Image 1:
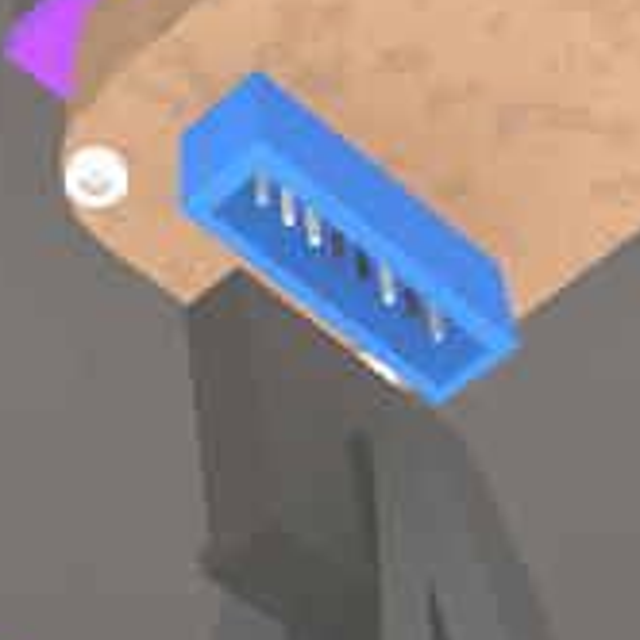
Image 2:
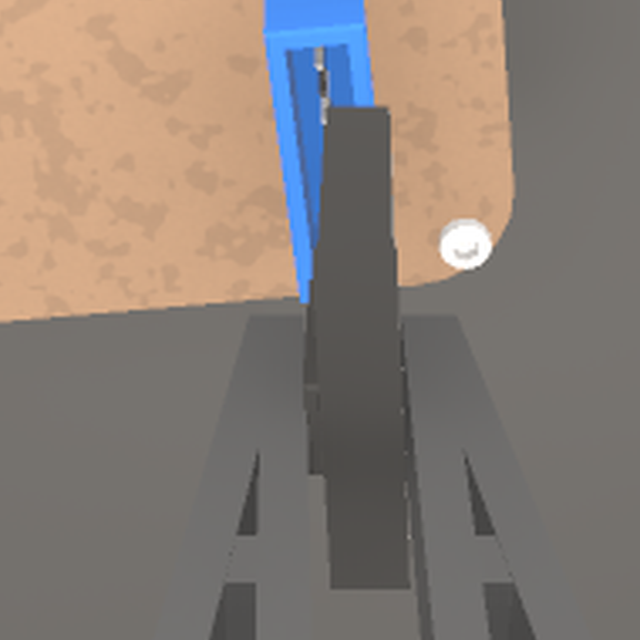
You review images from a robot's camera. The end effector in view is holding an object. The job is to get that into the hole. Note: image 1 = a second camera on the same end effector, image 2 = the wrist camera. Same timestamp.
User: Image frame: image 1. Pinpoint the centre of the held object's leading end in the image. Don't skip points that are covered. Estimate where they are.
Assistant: (329, 372)
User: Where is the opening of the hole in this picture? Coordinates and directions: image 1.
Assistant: (354, 283)
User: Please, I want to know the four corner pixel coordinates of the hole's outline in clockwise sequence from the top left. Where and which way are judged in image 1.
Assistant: (209, 212), (260, 169), (490, 350), (440, 387)
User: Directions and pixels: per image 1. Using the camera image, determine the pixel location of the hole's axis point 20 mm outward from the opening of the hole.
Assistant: (375, 470)
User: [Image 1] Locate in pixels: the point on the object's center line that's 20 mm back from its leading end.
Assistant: (374, 591)
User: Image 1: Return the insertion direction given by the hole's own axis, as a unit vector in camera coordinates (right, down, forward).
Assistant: [-0.04, -0.46, 0.89]
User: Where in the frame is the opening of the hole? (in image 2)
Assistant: (331, 171)
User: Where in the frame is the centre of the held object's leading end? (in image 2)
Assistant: (363, 241)
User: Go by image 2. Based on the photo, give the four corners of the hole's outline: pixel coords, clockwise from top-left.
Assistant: (284, 49), (348, 43), (375, 285), (316, 290)
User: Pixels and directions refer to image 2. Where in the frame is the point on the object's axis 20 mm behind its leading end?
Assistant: (363, 394)
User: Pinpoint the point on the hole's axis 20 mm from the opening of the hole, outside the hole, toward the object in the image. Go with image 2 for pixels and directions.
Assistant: (337, 320)
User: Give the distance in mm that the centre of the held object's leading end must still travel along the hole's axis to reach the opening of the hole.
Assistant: 9.0 mm
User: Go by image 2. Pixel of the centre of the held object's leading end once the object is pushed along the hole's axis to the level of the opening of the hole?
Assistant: (359, 178)
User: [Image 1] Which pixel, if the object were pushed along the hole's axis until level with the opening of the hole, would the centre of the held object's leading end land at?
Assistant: (322, 293)
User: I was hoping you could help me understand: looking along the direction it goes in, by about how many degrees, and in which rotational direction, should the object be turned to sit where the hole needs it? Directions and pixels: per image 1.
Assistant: 3° counterclockwise
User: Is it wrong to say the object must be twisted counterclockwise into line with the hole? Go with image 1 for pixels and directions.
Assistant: No
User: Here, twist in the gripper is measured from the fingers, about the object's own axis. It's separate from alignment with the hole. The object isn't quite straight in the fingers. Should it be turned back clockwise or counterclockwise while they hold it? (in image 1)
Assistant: It should be turned back clockwise, 3 degrees.
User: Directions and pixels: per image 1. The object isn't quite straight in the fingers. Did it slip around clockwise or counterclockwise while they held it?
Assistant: It slipped around counterclockwise, 3 degrees.
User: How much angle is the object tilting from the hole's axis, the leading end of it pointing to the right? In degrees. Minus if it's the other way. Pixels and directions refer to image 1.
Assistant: -5
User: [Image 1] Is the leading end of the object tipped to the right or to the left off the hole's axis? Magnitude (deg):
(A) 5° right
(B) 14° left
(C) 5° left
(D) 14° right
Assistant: C
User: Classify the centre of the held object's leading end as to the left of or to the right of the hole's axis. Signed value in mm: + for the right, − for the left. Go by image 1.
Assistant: -2.7
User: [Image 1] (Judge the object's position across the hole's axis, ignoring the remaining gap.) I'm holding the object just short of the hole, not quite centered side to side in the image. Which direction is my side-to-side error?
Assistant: Leftward.
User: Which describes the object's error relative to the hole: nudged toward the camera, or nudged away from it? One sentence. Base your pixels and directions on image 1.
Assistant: It's nudged away from the camera.
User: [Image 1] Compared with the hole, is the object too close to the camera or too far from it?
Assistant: Too far
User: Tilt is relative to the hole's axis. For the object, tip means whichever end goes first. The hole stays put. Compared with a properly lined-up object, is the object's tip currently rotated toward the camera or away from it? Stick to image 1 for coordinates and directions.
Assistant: The tip is rotated 2° toward the camera.
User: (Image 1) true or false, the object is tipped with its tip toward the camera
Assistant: true
